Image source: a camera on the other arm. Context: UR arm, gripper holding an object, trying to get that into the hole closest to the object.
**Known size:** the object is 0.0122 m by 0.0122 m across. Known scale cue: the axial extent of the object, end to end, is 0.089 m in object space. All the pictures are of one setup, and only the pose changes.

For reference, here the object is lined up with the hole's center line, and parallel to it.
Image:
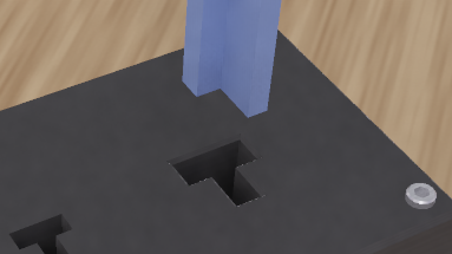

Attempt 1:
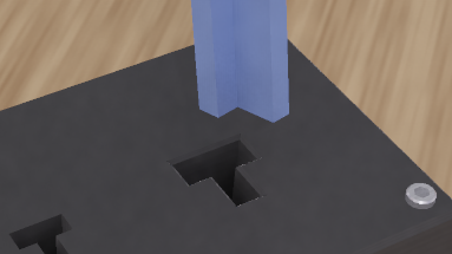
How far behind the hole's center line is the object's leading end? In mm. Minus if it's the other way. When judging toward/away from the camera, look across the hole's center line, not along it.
+2
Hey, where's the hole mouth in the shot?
(227, 173)

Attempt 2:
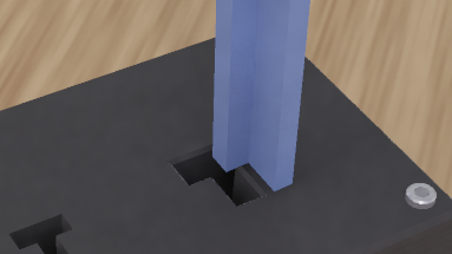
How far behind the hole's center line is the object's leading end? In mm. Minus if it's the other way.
+2
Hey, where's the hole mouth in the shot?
(227, 173)

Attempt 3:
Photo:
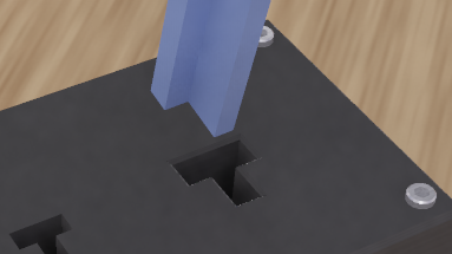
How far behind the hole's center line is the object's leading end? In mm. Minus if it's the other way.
-1
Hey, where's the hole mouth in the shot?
(227, 173)

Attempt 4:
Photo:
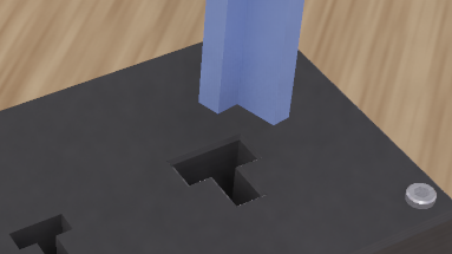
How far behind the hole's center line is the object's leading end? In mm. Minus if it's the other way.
+2
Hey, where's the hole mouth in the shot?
(227, 173)

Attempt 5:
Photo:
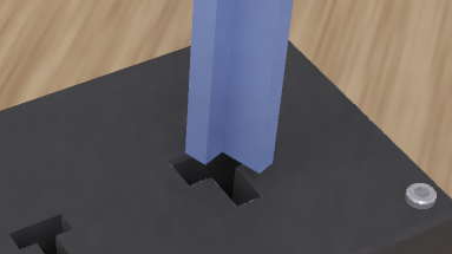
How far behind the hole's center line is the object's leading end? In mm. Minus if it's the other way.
+2
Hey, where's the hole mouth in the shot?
(227, 173)

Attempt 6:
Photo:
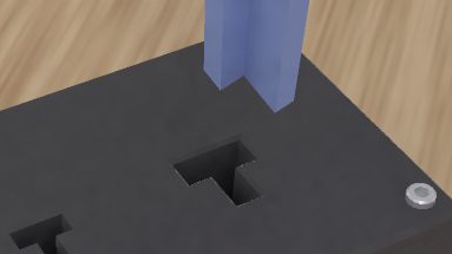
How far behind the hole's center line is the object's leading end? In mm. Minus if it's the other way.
-2
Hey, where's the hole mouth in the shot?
(227, 173)

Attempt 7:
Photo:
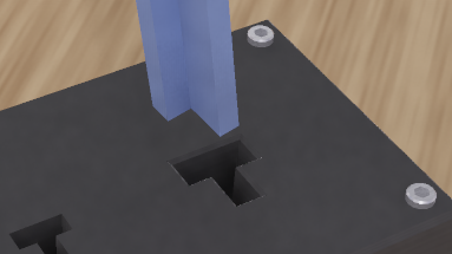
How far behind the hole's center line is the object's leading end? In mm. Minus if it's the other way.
-3
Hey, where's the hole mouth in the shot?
(227, 173)
